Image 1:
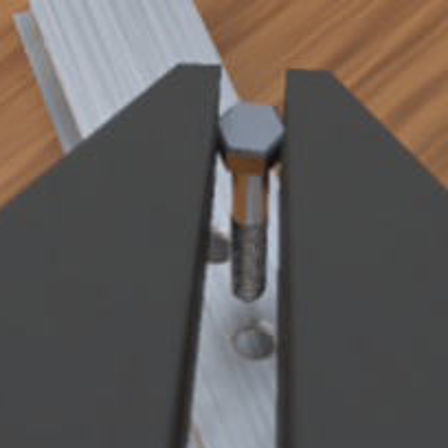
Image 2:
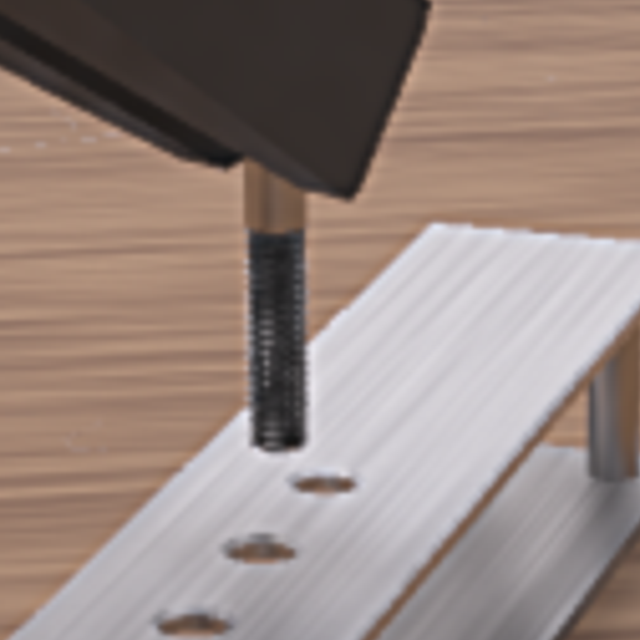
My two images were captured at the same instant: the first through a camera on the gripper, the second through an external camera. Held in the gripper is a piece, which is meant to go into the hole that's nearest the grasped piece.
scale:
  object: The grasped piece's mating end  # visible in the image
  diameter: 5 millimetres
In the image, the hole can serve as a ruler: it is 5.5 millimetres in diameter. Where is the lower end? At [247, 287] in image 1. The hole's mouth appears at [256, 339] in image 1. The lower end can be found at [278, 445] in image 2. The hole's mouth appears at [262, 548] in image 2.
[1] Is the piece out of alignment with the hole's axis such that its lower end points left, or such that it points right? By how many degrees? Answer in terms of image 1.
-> Right, 1°
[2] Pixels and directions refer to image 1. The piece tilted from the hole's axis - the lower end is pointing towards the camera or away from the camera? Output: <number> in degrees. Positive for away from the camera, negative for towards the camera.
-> -1
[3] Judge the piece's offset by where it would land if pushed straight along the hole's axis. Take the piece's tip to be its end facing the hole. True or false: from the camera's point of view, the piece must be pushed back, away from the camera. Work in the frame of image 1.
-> False
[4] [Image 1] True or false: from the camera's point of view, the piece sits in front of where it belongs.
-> False
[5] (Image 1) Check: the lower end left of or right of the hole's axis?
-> Left
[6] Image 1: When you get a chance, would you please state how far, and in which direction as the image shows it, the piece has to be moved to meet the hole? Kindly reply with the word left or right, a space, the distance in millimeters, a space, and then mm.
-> right 1.6 mm
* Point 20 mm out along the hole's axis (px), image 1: [262, 260]
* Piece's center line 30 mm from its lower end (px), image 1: [250, 148]
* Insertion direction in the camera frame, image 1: [0.04, 0.60, 0.80]
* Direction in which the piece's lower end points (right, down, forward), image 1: [0.07, 0.62, 0.78]
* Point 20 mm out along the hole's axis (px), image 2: [259, 303]
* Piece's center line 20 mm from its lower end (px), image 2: [275, 197]
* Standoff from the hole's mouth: 7.2 mm
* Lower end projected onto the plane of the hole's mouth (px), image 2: [279, 531]
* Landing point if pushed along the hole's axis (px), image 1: [246, 315]
